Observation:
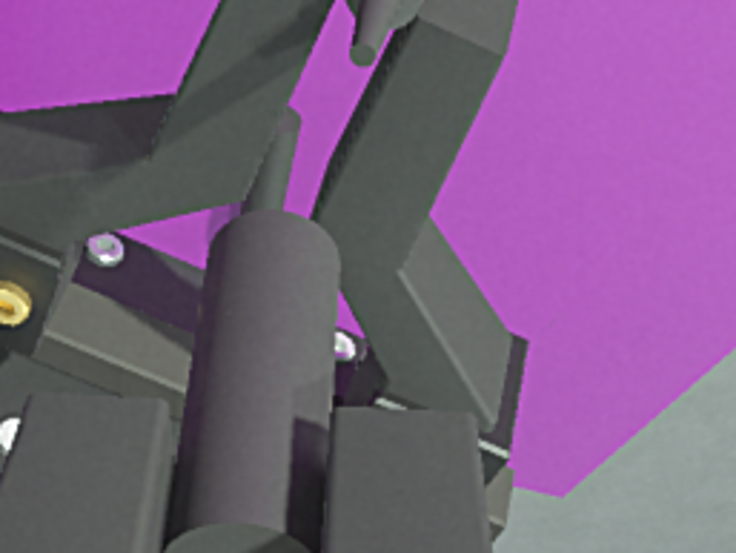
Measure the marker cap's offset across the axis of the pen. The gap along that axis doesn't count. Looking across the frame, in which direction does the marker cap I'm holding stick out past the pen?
To the left.
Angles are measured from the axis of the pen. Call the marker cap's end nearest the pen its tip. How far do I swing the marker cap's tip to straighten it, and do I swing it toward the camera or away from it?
3°, toward the camera
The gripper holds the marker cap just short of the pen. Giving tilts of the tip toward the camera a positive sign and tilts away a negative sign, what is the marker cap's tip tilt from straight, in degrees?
-3°
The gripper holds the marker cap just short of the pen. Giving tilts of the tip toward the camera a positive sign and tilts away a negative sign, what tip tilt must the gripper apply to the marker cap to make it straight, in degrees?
+3°
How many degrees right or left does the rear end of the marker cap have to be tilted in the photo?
8° left.
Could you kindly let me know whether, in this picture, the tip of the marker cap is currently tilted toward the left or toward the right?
The tip is tilted toward the left.
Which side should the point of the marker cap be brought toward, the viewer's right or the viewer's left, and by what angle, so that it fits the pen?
The viewer's right, 8°
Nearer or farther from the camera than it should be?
farther
